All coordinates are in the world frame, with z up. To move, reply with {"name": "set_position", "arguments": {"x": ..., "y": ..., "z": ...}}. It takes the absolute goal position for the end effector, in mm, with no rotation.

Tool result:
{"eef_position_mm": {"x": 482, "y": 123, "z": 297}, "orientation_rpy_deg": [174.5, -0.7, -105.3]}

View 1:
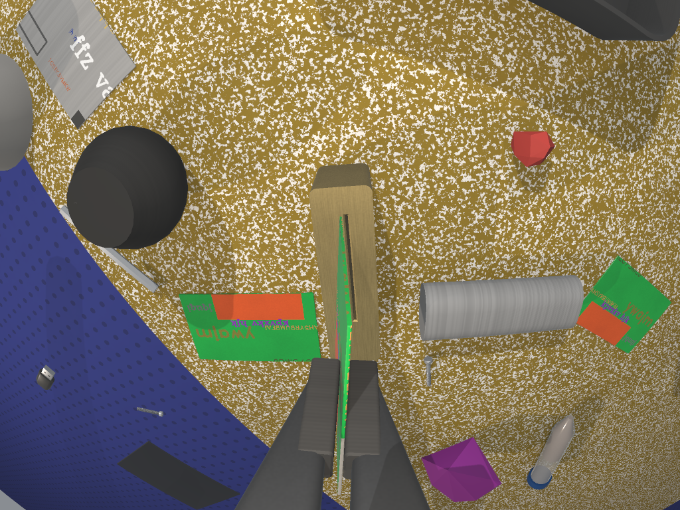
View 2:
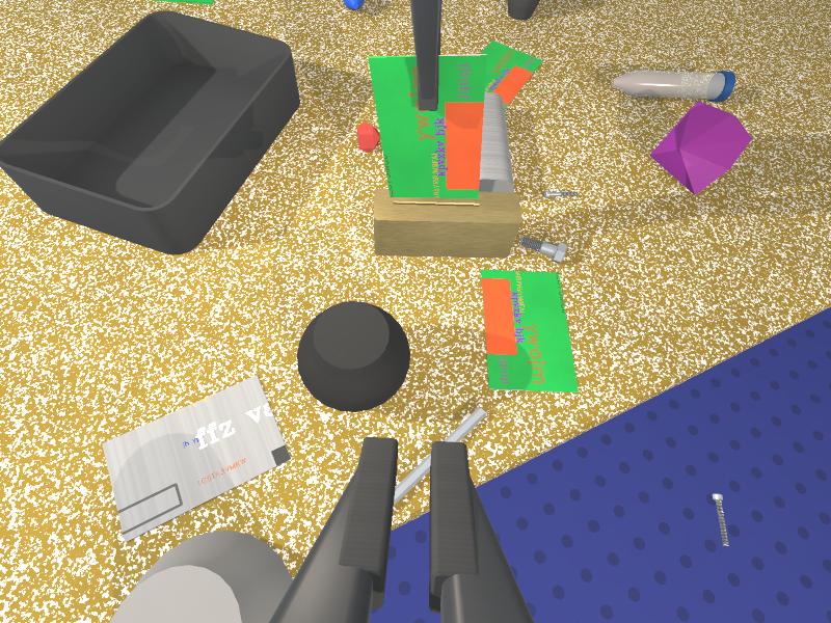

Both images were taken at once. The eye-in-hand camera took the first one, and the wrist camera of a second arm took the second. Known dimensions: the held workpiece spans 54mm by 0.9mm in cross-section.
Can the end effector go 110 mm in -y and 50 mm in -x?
{"name": "set_position", "arguments": {"x": 432, "y": 13, "z": 297}}
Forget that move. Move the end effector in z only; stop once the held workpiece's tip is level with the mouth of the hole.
{"name": "set_position", "arguments": {"x": 482, "y": 123, "z": 286}}
